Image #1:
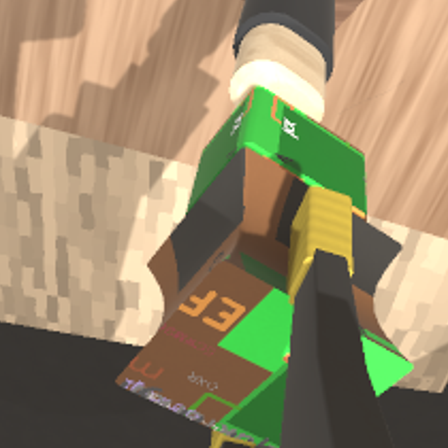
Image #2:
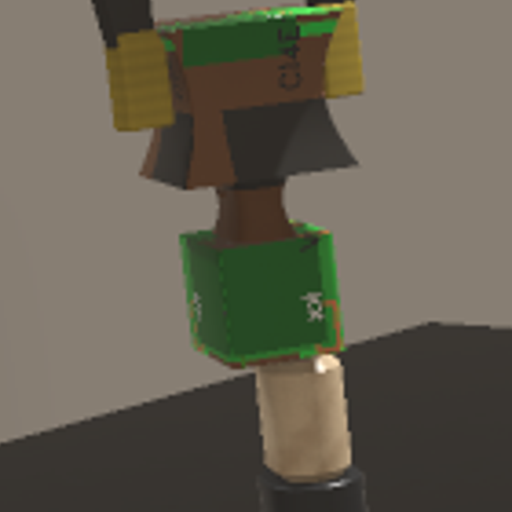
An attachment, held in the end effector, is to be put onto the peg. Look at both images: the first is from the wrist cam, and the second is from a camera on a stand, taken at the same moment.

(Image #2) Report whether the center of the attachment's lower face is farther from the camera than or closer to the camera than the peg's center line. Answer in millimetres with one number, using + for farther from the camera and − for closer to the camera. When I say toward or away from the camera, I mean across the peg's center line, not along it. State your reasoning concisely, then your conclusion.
Image #2: leading end at (267, 349), peg at (296, 354)
Image #1: leading end at (282, 153), peg at (276, 104)
Let g be the gap along the axis, d the offset away from image #2's camera, and s the offset to the right in image #2
s ≈ -5.5 mm
In image #2 it looks 1.5 mm out along the axis: 0.98 g + 0.18 d = 1.5
In image #1 it looks 3.0 mm across the axis (right is positive): -0.71 d + 0.7 s = 3.0
Solving: g = 3.3 mm, d = -9.6 mm
So: -9.6

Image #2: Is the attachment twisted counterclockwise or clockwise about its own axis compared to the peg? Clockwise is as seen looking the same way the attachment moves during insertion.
Counterclockwise

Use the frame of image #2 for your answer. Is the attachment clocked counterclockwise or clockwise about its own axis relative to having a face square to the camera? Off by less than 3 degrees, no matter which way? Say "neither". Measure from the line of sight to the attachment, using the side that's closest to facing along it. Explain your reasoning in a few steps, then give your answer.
Across its leading end, its midline runs from (211, 359) to (323, 340)
Square to the camera, that would run from (209, 356) to (326, 343)
So it's rolled about 16° counterclockwise
So: Counterclockwise

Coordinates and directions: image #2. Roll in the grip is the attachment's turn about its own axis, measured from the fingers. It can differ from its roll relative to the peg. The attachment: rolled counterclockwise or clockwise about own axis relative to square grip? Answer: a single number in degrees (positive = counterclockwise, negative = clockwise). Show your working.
Across its leading end, its midline runs from (211, 359) to (323, 340)
Square in the fingers, that would run from (218, 361) to (316, 338)
So it's rolled about 17° clockwise
So: -17
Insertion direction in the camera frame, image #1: [0.02, -0.69, 0.72]
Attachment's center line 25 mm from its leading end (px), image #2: (253, 225)
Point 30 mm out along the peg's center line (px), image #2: (279, 207)
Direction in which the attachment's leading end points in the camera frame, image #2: [0.10, 0.97, 0.21]
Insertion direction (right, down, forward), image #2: [0.10, 0.97, 0.21]
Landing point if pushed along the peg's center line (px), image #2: (269, 366)
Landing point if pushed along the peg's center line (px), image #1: (283, 145)

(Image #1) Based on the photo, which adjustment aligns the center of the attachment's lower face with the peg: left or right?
Left

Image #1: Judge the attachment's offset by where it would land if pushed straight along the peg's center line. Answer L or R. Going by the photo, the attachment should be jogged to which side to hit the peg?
L

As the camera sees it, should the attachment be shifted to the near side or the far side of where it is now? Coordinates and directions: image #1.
the near side

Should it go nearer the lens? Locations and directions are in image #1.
Yes
